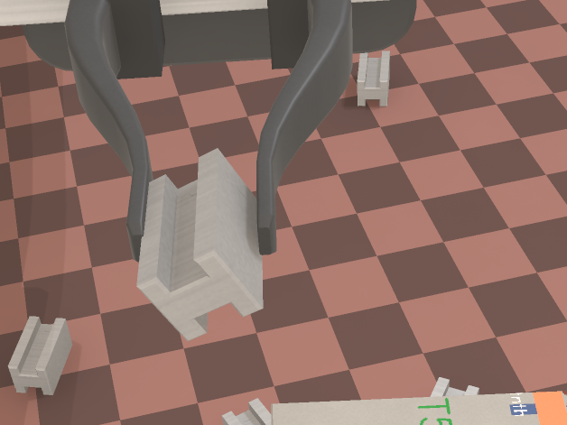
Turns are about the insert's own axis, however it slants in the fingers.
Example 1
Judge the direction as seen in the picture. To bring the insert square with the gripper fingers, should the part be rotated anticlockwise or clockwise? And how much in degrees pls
Clockwise, 27°
